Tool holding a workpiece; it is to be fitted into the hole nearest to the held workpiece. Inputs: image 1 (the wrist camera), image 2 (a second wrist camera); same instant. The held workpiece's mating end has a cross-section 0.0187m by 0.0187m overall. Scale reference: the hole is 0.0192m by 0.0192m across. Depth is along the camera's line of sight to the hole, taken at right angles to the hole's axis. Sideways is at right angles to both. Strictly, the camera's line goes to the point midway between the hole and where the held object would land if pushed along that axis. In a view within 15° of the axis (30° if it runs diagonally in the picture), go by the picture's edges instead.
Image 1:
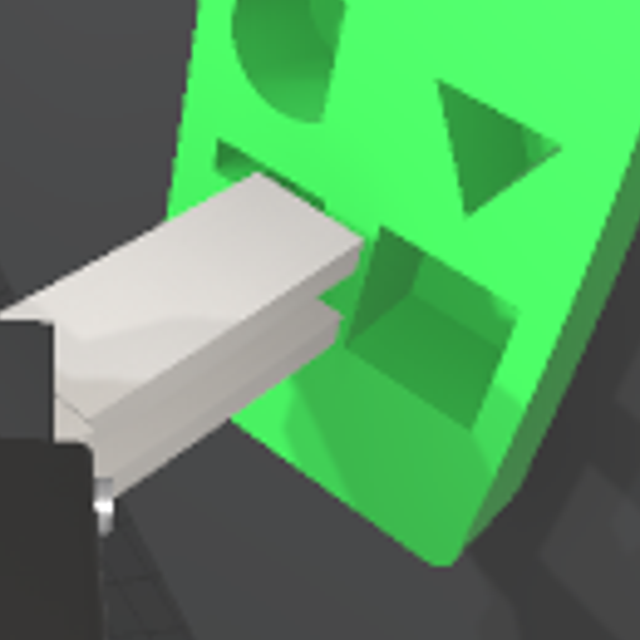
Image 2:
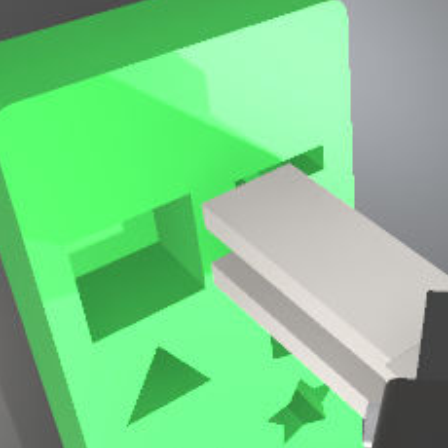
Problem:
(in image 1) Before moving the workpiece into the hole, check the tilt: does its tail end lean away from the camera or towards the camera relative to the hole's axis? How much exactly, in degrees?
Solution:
away, 1°
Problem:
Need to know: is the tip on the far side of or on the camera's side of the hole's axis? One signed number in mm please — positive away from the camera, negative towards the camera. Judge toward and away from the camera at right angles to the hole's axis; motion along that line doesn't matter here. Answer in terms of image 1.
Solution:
-4
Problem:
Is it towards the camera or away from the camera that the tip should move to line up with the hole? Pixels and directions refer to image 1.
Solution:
away
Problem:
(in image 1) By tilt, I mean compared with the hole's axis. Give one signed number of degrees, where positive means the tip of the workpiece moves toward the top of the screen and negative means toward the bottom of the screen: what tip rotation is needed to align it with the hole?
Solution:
2
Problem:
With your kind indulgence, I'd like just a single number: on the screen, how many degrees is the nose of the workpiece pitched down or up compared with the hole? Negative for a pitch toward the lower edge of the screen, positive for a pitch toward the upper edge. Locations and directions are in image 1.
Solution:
-2°
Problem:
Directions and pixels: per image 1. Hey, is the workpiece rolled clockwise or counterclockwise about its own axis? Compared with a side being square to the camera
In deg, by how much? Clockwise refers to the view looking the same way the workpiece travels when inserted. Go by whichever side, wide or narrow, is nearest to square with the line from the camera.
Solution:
counterclockwise, 33°
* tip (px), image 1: (296, 258)
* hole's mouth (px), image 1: (259, 223)
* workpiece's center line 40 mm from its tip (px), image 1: (87, 389)
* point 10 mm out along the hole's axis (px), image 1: (215, 252)
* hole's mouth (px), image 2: (283, 203)
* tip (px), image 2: (251, 223)
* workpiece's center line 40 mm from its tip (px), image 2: (395, 338)
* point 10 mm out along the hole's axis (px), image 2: (314, 229)
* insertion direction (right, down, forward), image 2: [-0.67, -0.46, 0.58]
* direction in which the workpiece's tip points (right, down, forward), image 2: [-0.70, -0.44, 0.56]
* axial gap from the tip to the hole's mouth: 2 mm
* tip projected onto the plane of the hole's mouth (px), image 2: (246, 219)
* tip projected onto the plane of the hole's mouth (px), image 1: (303, 253)
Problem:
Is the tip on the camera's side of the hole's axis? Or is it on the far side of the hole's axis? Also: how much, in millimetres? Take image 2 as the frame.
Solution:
camera's side, 5 mm
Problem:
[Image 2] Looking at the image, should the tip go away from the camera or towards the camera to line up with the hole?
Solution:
away
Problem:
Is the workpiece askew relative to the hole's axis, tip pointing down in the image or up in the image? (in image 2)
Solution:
down
